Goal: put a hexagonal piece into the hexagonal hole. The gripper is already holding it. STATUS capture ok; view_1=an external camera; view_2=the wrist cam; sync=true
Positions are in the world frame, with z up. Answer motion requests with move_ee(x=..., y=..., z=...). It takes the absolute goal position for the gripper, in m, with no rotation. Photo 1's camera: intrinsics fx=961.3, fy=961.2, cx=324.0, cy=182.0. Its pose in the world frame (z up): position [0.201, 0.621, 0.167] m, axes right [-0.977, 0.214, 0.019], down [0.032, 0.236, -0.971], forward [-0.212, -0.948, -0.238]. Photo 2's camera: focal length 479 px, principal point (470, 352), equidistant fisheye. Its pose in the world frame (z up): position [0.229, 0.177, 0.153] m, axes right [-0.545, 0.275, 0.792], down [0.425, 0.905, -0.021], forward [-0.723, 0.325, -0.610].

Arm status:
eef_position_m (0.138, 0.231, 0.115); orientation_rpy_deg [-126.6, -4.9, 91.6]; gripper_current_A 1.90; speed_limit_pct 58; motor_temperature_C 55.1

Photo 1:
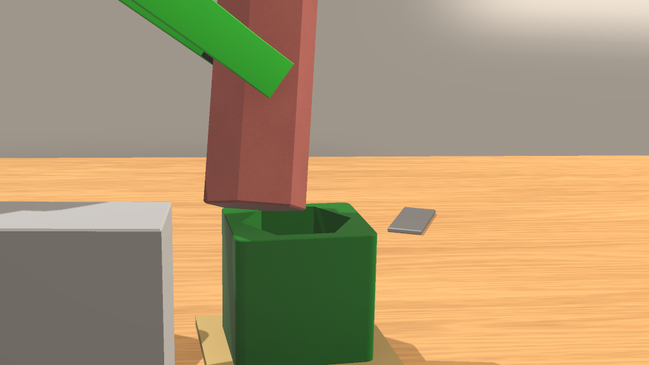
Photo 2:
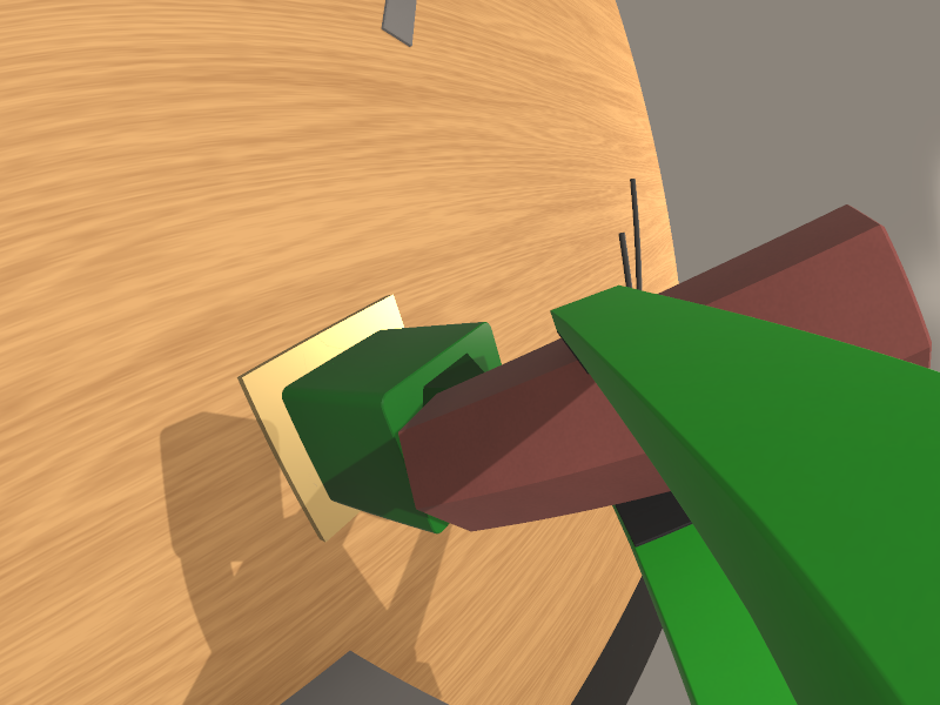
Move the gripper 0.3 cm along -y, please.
move_ee(x=0.138, y=0.228, z=0.115)
